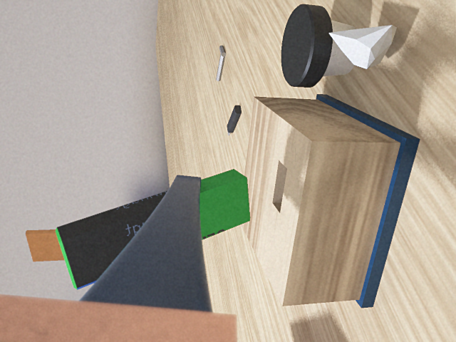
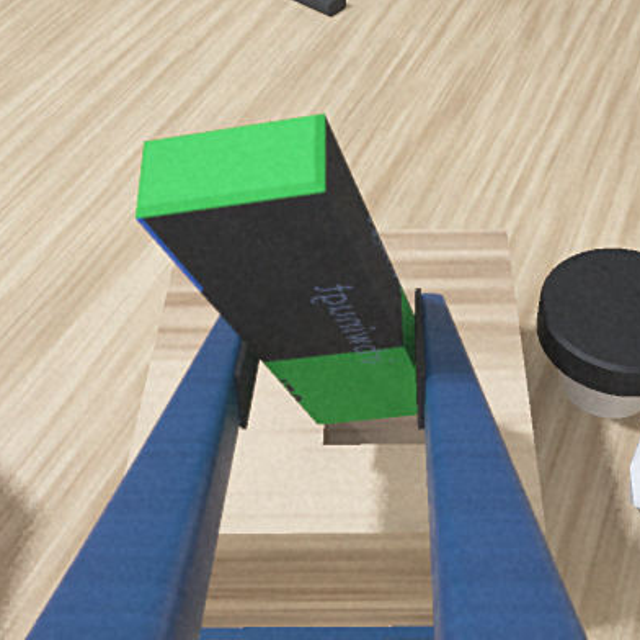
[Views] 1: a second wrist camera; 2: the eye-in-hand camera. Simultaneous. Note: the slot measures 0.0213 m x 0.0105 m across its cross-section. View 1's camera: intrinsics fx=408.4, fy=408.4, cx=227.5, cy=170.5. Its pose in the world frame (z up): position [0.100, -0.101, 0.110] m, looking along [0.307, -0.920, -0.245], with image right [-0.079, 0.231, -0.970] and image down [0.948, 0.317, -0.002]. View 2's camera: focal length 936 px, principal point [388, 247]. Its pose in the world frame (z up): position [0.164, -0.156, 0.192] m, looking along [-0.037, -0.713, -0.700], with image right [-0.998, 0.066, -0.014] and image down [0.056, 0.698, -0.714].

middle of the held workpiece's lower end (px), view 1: [243, 194]
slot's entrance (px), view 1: [279, 186]
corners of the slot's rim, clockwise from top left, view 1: [278, 160], [287, 168], [280, 213], [272, 202]
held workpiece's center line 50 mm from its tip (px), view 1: [127, 236]
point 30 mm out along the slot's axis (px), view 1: [213, 187]
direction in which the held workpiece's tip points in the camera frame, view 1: [0.86, -0.29, 0.41]
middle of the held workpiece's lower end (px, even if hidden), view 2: [376, 392]
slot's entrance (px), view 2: [379, 421]
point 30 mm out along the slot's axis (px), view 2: [376, 316]
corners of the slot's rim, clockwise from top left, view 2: [325, 398], [434, 398], [436, 444], [322, 445]
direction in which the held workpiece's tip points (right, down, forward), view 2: [0.21, 0.47, 0.86]
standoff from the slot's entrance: 18.4 mm
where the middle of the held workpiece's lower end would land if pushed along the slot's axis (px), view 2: [379, 453]
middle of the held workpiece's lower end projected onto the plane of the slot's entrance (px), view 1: [285, 193]
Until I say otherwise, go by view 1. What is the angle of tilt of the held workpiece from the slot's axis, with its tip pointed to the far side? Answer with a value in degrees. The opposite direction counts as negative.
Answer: 11
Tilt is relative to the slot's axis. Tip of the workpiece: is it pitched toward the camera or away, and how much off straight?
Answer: Away, 11°
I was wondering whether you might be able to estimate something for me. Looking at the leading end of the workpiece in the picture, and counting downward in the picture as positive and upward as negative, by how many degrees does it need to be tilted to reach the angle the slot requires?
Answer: +17°
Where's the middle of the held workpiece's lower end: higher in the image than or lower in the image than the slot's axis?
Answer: lower
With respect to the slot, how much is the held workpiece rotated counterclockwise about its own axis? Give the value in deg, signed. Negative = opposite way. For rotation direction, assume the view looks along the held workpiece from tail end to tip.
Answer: 0
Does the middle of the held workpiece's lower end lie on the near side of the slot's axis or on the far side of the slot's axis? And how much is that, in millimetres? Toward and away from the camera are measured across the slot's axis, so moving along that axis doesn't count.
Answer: near side, 6.4 mm
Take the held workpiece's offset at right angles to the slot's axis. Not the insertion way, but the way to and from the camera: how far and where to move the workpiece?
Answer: 6.4 mm farther from the camera
